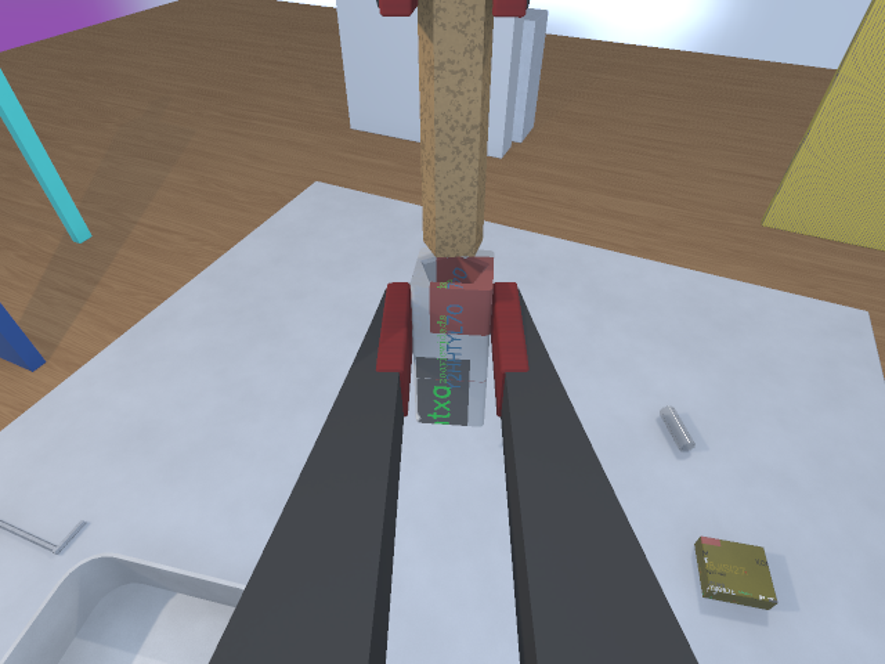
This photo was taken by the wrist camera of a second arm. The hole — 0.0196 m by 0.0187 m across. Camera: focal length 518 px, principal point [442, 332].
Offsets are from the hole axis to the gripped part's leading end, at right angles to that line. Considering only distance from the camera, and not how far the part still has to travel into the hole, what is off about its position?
It is too far from the camera
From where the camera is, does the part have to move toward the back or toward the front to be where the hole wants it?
front
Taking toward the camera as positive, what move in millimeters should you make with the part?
5.7 mm
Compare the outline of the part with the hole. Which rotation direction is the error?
Counterclockwise
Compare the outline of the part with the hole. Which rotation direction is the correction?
Clockwise
